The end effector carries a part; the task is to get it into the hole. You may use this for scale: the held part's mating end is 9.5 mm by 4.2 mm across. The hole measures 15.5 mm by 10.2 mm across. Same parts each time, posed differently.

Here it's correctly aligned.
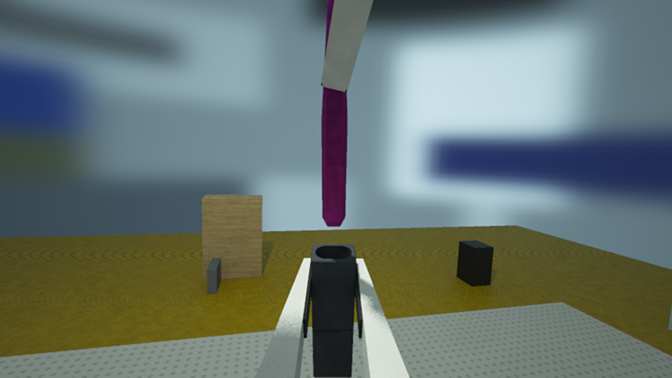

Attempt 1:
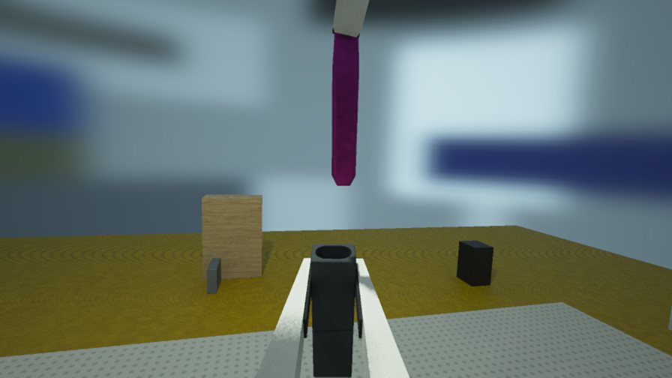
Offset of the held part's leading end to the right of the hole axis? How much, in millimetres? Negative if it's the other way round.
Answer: 4
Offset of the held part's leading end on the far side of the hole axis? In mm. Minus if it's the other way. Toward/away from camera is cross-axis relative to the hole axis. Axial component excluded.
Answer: 3
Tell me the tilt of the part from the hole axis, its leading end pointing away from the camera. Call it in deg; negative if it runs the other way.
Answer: 0
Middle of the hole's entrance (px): [333, 252]
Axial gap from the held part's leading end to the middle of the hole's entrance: 29 mm

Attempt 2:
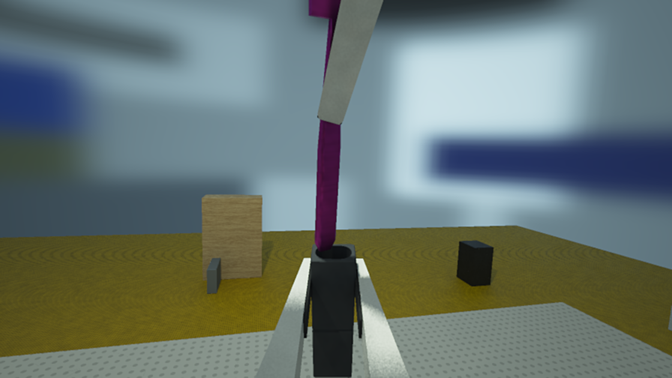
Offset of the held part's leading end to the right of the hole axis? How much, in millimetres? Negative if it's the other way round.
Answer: -4
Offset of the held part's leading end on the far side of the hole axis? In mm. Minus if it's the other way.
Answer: 0
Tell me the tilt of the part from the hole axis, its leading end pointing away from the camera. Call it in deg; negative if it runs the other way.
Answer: -2
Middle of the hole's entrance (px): [333, 252]
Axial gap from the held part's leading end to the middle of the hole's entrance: 2 mm

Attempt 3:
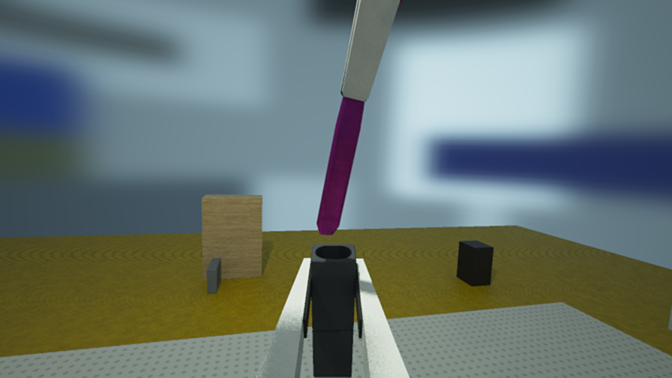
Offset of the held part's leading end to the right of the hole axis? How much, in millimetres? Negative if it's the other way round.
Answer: -3
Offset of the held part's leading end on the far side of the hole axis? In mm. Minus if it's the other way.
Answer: -3
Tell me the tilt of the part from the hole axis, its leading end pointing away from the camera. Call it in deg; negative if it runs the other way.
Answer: -4
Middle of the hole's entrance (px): [333, 252]
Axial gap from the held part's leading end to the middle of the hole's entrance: 10 mm

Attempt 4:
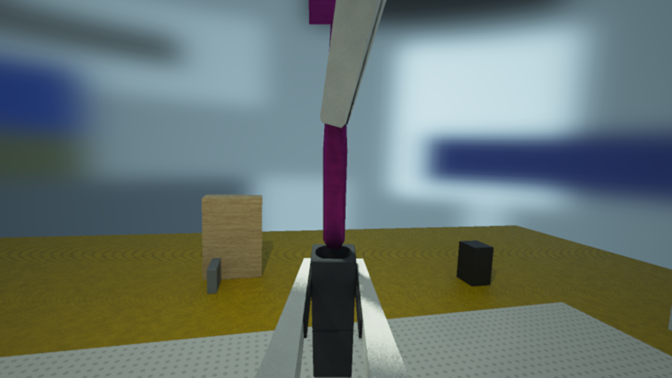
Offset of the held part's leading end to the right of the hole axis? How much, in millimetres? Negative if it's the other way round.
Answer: 0
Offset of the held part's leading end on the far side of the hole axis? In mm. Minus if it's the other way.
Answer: 3
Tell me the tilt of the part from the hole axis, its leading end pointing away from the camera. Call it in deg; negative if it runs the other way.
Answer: 0
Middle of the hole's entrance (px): [333, 252]
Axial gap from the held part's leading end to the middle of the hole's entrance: 0 mm

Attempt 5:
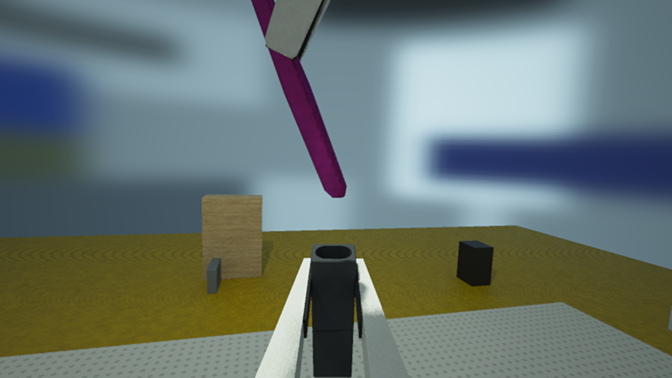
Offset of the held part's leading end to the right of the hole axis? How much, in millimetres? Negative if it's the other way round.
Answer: 2
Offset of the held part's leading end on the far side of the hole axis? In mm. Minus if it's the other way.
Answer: -1
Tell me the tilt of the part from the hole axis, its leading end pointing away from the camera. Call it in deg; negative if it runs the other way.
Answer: 12
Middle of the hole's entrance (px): [333, 252]
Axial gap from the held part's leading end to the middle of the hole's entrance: 26 mm

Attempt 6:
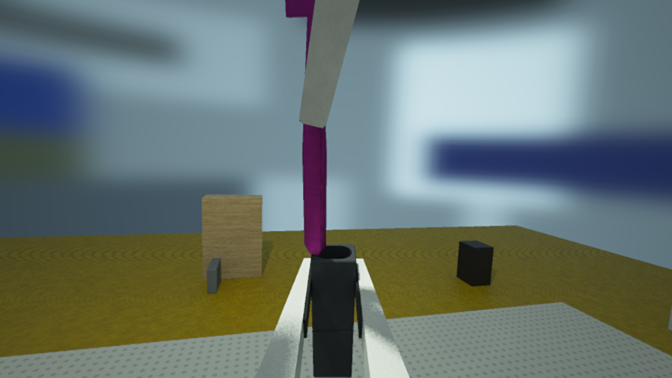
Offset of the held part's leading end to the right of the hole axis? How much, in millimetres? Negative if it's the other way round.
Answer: -8
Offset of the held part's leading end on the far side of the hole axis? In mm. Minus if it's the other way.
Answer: -3
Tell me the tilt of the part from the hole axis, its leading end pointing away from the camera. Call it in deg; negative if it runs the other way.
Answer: 0
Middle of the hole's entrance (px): [333, 252]
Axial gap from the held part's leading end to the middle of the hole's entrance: 1 mm

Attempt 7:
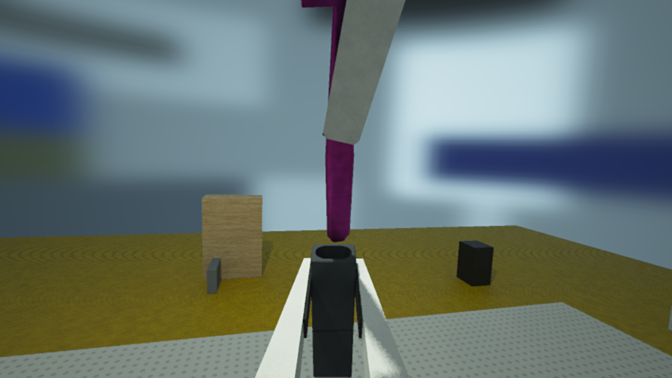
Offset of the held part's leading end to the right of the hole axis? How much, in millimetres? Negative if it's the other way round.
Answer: 2
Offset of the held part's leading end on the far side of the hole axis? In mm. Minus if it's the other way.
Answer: 0
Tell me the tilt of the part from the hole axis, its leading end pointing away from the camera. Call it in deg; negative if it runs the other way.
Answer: 22
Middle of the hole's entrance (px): [333, 252]
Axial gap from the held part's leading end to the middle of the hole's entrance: 6 mm
